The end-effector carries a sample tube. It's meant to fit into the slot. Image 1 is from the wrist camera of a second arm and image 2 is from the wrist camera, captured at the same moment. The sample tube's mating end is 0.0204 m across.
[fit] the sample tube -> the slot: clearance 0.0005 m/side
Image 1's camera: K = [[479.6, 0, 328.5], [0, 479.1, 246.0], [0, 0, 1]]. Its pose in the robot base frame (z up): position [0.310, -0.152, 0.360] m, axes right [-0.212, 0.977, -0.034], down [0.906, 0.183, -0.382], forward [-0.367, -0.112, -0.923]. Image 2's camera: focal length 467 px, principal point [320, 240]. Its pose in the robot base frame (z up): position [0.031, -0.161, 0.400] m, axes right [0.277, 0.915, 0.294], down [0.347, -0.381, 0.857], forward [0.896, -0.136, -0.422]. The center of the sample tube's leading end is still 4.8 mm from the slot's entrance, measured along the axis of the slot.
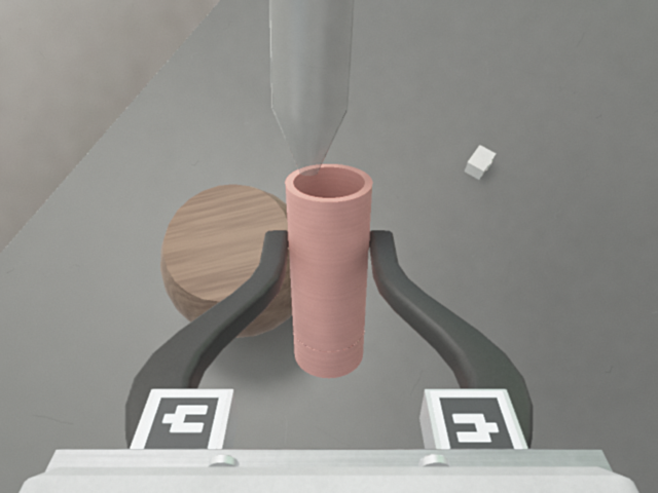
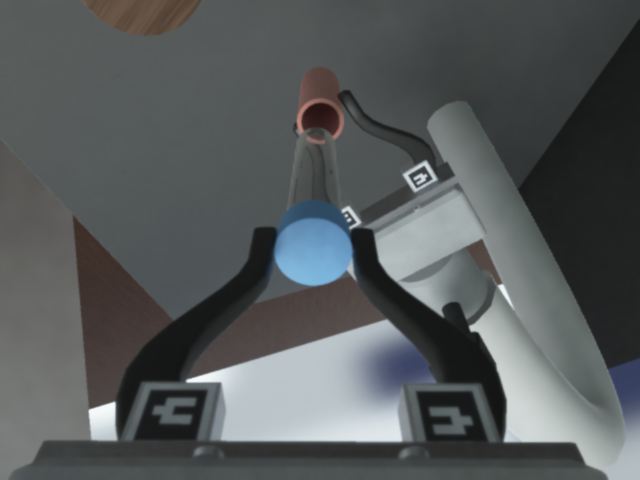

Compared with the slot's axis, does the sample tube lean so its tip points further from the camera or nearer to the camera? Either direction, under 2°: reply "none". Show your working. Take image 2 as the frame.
Tip at [316, 136]
50 mm back along its center line: [315, 168]
If it were straight, that would be at [315, 176]
The difference has a component of 7.7 px nearer to the camera
At about 1.99 px/mm, that's 7.7 / 1.99 = 3.9 mm
Its back end leans asin(3.9 / 50) = 4° that way, so its tip points further from the camera
Answer: Further
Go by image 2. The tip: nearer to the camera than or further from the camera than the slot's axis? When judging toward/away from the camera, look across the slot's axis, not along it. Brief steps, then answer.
Image 2: tip at [316, 136], slot at [320, 121]
Image 1: tip at [308, 172], slot at [328, 181]
Let g be the gap along the axis, d the offset away from image 2's camera, and s the offset to the right in image 2
s ≈ -2.5 mm
In image 2 it looks 7.8 mm out along the axis: 0.33 g + 0.94 d + 0.01 s = 7.8
In image 1 it looks 2.6 mm out along the axis: 0.9 g - 0.36 d - 0.24 s = 2.6
Solving: g = 4.9 mm, d = 6.6 mm
Answer: Further
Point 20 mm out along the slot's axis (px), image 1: [328, 115]
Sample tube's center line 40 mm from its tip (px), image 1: [311, 18]
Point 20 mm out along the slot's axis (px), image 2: [320, 135]
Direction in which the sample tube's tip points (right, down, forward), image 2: [0.00, -0.48, 0.88]
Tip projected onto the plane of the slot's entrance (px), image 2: [316, 133]
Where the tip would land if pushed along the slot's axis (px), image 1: [308, 187]
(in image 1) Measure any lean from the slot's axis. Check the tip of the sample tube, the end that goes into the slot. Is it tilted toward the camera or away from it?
Toward the camera
